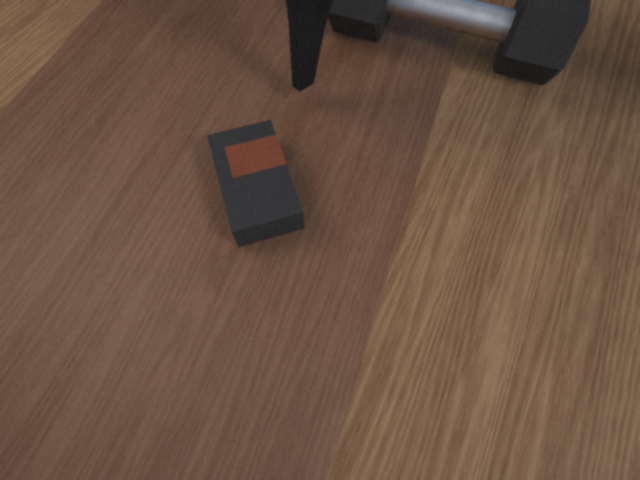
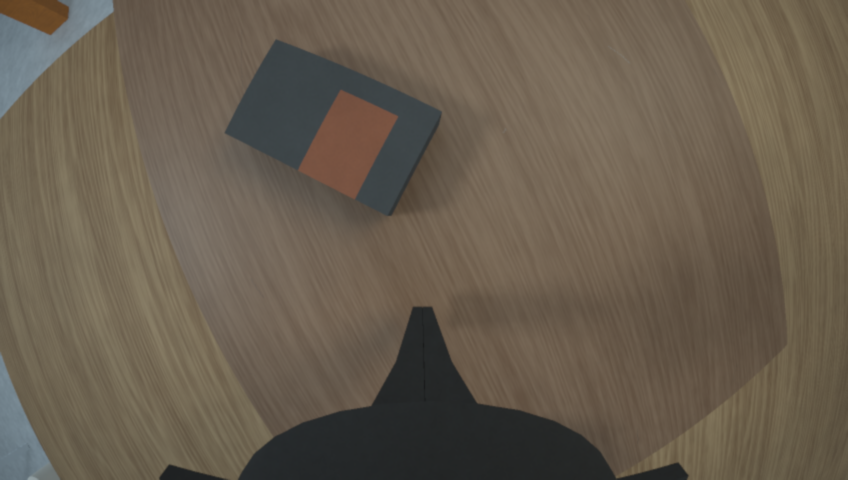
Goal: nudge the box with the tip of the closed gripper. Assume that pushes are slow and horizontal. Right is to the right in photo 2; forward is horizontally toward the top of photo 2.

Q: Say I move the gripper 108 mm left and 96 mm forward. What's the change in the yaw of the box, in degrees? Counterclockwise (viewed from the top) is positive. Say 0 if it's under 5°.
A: 0
